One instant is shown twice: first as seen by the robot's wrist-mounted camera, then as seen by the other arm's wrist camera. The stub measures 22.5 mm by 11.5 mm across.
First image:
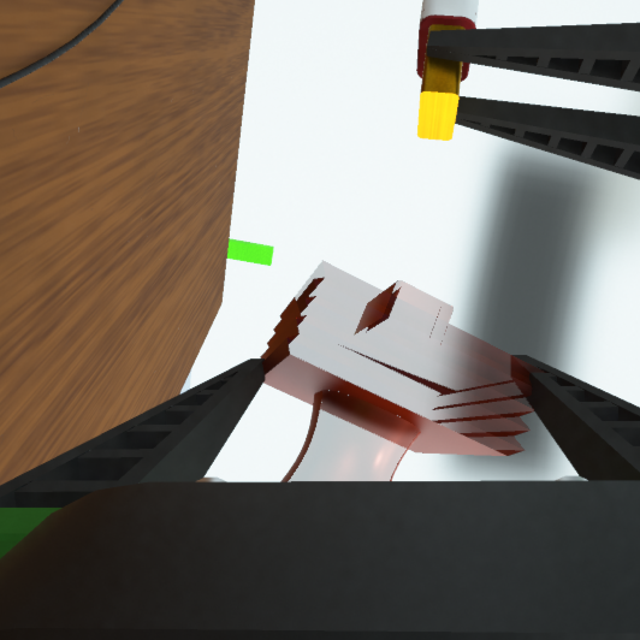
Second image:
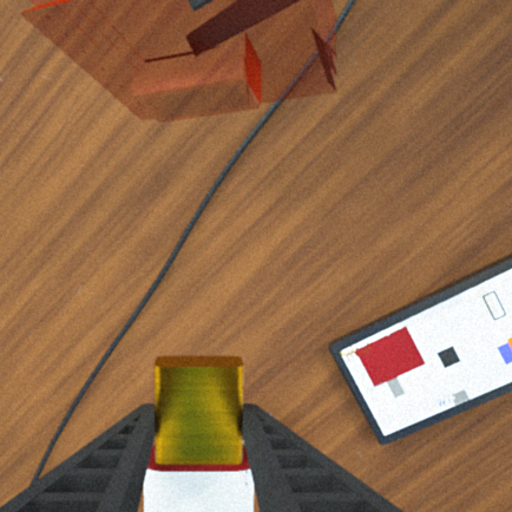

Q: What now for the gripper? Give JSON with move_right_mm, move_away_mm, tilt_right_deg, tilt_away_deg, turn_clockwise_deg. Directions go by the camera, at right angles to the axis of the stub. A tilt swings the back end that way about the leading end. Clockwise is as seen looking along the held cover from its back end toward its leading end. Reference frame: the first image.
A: {"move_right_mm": 1.8, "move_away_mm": -0.4, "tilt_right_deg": 13, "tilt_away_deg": 1, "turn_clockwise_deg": -21}

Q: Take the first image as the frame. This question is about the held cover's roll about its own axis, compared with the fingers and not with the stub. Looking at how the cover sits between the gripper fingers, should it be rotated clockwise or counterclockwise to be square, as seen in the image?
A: Counterclockwise

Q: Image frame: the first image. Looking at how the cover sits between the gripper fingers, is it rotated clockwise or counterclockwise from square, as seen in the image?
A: Clockwise

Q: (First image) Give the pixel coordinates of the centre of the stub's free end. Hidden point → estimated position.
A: [436, 117]

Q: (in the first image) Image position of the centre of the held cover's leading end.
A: [407, 305]

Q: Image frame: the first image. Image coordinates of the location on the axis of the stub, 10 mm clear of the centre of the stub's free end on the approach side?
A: [433, 144]

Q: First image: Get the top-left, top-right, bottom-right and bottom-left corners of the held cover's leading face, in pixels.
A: [366, 303], [399, 278], [455, 307], [415, 327]

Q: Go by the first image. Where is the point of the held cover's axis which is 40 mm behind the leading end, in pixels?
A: [353, 444]

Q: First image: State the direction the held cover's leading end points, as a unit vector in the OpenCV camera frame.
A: [0.37, -0.87, 0.33]

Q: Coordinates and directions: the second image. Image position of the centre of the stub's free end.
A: [198, 361]

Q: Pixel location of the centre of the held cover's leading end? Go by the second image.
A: [197, 102]

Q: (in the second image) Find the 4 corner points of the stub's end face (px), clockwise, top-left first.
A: [156, 355], [240, 355], [244, 366], [153, 366]

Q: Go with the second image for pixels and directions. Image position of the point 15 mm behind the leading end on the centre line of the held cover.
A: [198, 40]

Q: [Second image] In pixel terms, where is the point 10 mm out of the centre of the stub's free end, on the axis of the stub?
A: [198, 322]

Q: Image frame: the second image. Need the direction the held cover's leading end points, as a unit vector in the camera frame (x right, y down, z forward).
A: [-0.02, 1.00, -0.02]

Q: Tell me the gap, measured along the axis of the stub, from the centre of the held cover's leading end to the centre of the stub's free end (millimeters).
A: 62.8 mm

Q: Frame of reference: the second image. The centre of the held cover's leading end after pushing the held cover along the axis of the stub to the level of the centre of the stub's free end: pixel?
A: [197, 359]

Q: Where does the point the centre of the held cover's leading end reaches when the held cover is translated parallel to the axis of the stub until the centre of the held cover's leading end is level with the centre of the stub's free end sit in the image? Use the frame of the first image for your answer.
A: [430, 117]
